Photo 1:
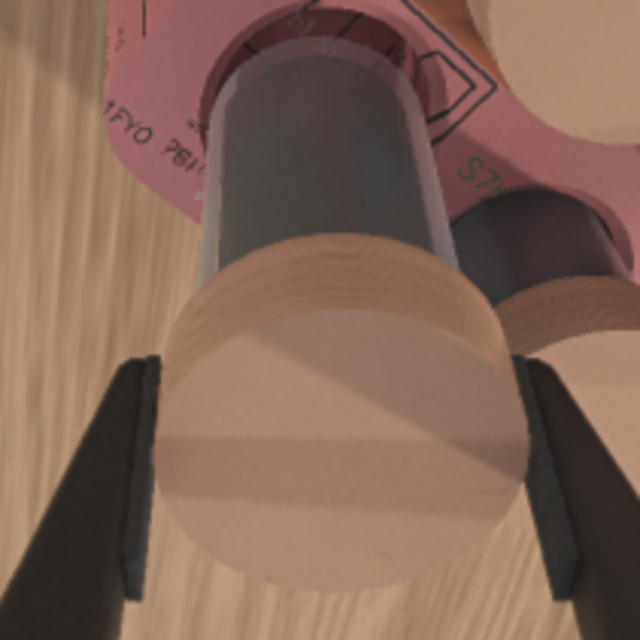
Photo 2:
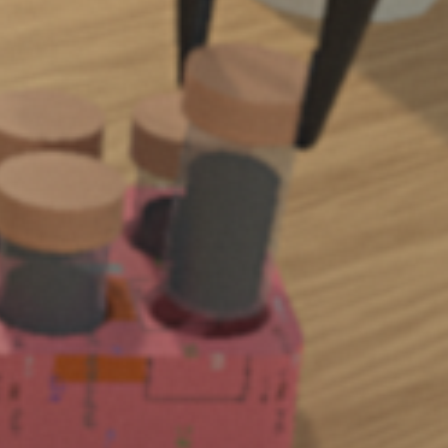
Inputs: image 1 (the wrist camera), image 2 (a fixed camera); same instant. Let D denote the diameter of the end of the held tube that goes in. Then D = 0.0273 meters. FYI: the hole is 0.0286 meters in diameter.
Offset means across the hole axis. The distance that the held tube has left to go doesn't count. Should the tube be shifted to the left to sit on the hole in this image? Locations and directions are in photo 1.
No
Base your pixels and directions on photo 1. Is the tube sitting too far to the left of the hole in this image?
Yes
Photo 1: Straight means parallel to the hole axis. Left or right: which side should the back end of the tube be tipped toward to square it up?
Right
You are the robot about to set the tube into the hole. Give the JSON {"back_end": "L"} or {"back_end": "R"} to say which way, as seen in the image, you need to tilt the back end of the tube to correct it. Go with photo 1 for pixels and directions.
{"back_end": "R"}
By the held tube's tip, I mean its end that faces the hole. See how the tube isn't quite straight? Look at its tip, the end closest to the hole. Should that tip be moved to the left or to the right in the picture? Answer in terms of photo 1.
Left
